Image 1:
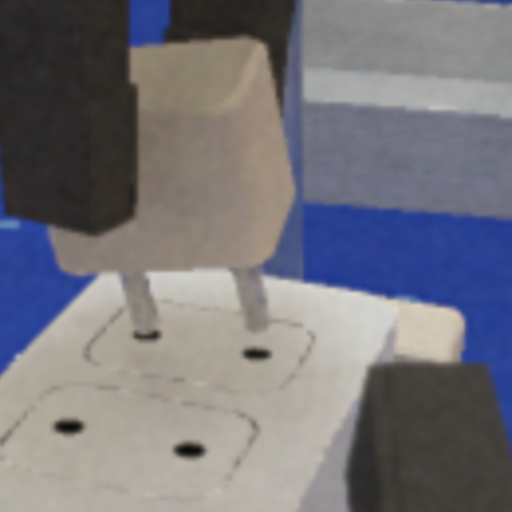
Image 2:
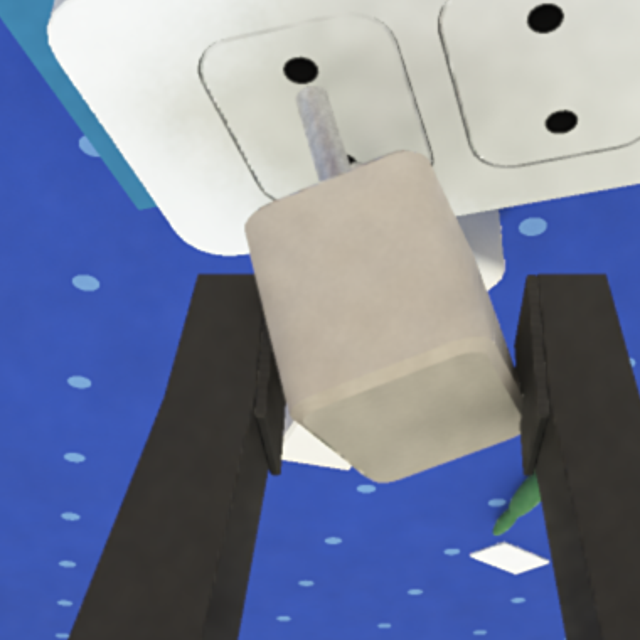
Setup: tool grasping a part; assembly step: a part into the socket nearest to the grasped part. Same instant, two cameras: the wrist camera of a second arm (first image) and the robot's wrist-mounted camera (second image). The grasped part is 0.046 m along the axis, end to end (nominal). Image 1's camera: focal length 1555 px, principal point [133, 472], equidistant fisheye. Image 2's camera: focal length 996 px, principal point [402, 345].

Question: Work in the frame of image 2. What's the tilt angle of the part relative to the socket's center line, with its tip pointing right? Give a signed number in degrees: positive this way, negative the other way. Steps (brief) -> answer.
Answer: Tip at [334, 134]
30 mm back along its center line: [390, 315]
If it were straight, that would be at [331, 308]
The difference has a component of 60.7 px right
At about 7.95 px/mm, that's 60.7 / 7.95 = 7.6 mm
Its tail end leans asin(7.6 / 30) = 15° that way, so its tip points left
Answer: -15
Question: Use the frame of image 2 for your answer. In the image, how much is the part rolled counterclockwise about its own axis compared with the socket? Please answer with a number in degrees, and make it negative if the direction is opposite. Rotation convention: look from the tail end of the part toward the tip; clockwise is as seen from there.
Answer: 3
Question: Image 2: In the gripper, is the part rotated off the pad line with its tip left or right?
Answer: Left
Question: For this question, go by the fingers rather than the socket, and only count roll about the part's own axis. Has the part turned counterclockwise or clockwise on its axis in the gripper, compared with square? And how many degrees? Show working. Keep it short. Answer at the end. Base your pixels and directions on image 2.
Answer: Across its tip, its midline runs from [320, 139] to [348, 128]
Square in the fingers, that would run from [320, 137] to [348, 130]
So it's rolled about 16° counterclockwise
Answer: Counterclockwise, 16°
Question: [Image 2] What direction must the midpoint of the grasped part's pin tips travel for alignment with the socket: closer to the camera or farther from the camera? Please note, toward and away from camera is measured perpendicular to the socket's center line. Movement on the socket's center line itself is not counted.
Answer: Farther
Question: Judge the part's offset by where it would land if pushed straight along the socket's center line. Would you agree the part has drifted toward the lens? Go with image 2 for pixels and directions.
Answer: Yes
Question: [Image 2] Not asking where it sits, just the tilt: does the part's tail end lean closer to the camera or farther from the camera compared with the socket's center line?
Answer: Farther
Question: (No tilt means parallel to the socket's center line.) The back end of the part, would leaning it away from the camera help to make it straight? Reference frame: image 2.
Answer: No
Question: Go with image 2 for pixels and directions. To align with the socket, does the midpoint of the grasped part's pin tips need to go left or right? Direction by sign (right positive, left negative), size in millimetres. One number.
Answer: -1.8
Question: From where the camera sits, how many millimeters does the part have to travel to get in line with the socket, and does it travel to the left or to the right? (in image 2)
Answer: 1.8 mm, to the left
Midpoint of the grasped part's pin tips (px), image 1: [202, 327]
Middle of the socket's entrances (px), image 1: [201, 344]
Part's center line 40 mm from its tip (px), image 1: [148, 110]
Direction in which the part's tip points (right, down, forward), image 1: [0.23, 0.75, 0.62]
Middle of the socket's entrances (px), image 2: [322, 120]
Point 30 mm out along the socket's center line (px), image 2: [317, 288]
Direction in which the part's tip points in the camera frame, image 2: [-0.27, -0.86, 0.43]
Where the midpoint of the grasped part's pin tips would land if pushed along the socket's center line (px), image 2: [334, 112]
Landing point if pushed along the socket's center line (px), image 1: [202, 350]
